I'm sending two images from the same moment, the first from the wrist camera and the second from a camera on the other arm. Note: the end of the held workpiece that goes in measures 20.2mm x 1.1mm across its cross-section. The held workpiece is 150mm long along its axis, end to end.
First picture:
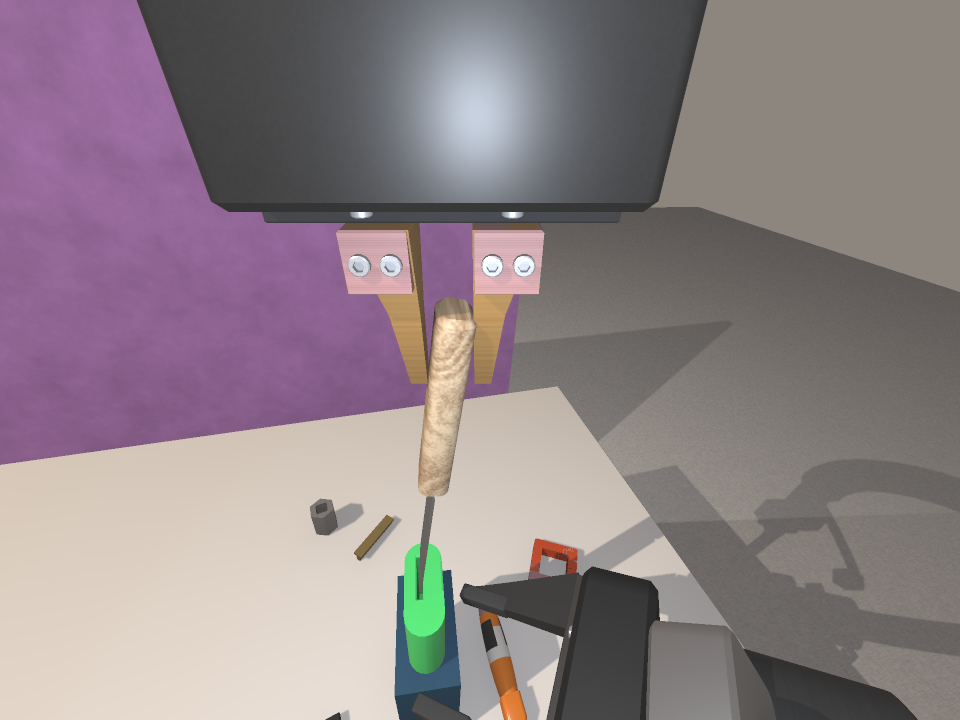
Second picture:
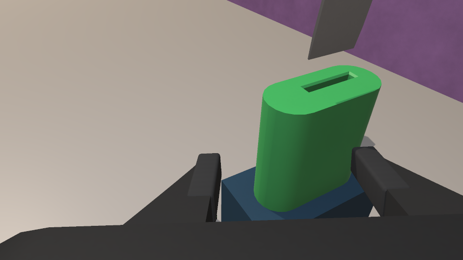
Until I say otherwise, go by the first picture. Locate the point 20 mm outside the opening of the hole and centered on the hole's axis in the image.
x=418, y=556
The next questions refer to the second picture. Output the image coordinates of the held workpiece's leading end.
x=331, y=53
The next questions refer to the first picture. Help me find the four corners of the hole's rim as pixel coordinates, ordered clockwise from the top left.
x=416, y=556, x=422, y=556, x=423, y=598, x=417, y=598
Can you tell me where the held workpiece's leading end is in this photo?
x=420, y=571
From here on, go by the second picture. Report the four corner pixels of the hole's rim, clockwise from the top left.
x=303, y=86, x=349, y=72, x=355, y=76, x=309, y=90
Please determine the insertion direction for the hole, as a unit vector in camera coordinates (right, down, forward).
[-0.02, 0.79, 0.62]
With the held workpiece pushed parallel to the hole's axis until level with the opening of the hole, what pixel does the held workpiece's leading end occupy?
x=324, y=84
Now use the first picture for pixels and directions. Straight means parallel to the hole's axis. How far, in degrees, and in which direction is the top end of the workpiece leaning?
6° to the right
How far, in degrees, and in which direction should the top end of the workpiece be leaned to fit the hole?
6° to the left
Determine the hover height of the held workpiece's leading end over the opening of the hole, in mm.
11.8 mm
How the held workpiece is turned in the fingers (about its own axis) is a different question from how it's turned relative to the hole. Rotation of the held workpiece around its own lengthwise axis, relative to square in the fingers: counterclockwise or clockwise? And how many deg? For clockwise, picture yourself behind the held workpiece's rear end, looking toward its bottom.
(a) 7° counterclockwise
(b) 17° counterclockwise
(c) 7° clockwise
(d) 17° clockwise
a
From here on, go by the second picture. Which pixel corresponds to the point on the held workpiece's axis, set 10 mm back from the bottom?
x=340, y=25
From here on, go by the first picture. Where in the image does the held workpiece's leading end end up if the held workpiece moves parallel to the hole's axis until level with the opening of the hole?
x=421, y=582
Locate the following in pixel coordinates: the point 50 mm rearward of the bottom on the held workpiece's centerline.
x=428, y=510
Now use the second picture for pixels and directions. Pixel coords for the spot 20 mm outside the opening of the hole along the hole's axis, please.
x=342, y=26
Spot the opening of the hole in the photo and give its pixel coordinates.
x=330, y=81
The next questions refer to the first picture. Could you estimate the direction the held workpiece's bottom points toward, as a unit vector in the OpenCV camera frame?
[-0.16, 0.83, 0.54]
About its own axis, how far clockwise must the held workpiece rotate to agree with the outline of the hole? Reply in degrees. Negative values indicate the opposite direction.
-1
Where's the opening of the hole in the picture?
x=419, y=576
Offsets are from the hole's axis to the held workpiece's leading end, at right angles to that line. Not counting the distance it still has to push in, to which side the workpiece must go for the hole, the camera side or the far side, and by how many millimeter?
To the far side, 3.4 mm.
